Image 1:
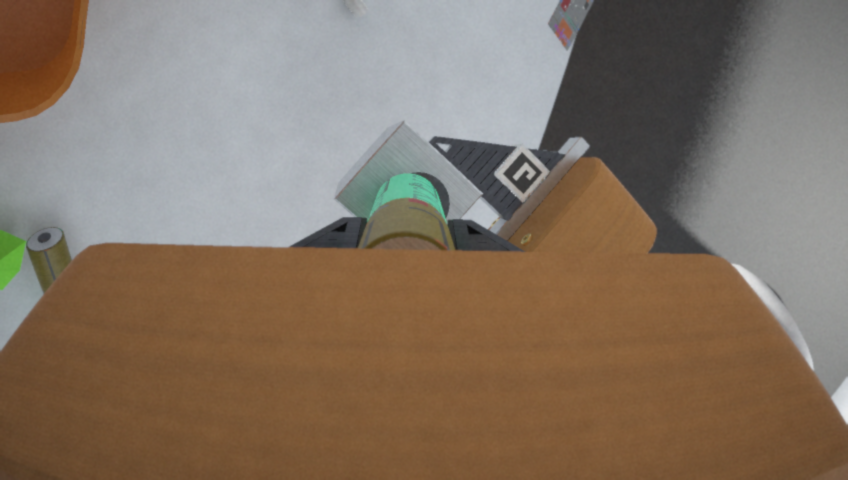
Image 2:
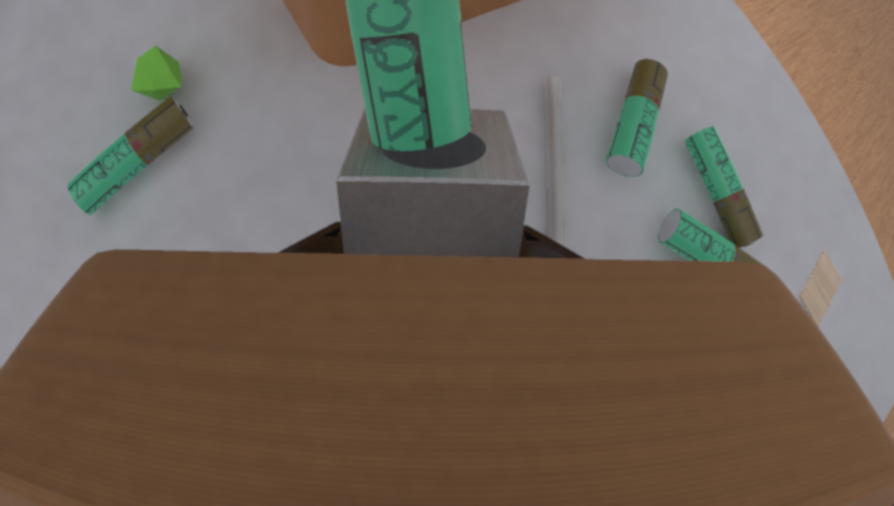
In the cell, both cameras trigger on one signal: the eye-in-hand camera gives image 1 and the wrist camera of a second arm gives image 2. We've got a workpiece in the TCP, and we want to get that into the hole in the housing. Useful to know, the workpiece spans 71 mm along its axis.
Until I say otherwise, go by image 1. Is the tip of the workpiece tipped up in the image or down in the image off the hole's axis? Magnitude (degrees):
4° up
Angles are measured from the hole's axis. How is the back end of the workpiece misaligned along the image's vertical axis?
Tilted down
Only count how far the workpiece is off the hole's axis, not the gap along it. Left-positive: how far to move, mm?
-4 mm
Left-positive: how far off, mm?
4 mm
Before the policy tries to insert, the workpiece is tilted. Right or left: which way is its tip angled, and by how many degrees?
Right, 8 degrees
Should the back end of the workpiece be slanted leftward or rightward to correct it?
It should be slanted rightward.
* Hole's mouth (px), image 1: (418, 204)
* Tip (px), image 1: (407, 204)
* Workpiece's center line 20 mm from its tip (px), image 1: (407, 219)
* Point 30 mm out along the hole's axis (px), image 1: (435, 219)
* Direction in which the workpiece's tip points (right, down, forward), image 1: [-0.03, -0.29, 0.96]
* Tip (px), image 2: (421, 131)
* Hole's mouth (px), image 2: (433, 144)
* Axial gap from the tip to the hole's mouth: 2 mm
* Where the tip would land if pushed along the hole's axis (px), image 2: (421, 138)
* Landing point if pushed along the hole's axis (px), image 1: (406, 204)
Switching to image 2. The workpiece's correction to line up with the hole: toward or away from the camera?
Toward
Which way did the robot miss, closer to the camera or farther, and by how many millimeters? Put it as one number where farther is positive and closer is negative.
+3 mm
